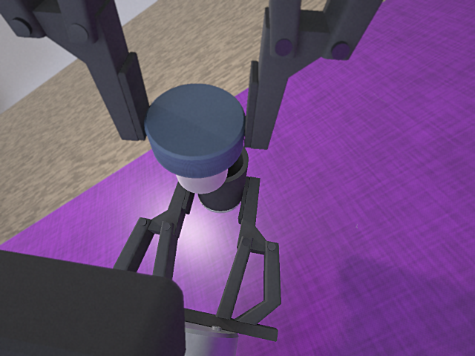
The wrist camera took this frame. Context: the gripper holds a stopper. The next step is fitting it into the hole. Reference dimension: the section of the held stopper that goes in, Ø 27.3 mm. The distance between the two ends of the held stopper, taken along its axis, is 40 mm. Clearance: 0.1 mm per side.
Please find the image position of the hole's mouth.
(220, 158)
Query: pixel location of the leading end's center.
(202, 171)
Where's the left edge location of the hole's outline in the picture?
(196, 159)
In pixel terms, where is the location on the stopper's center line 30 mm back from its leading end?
(197, 132)
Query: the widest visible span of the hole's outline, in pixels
47 px
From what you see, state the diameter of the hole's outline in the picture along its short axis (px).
39 px
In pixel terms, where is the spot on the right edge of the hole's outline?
(243, 157)
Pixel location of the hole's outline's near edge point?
(222, 178)
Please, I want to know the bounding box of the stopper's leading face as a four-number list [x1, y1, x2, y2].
[176, 150, 227, 193]
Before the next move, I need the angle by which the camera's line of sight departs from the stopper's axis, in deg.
32°
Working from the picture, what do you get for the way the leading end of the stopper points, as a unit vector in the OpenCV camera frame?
[-0.05, 0.50, 0.86]
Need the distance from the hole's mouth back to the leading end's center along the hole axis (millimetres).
16.4 mm
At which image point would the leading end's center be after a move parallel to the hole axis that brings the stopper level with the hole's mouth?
(204, 186)
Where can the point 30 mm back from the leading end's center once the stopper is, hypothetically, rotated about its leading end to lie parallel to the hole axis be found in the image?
(197, 132)
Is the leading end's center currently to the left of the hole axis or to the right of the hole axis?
left
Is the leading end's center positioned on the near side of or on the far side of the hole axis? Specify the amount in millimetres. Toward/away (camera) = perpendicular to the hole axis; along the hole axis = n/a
near side, 18.2 mm
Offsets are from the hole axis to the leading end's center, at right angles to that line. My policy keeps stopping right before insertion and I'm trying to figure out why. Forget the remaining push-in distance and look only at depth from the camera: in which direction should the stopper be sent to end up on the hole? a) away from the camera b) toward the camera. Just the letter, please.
a
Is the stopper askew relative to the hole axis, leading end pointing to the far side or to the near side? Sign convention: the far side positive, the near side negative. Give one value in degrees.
0
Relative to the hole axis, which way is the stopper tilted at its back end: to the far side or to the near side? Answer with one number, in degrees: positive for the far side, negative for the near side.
0
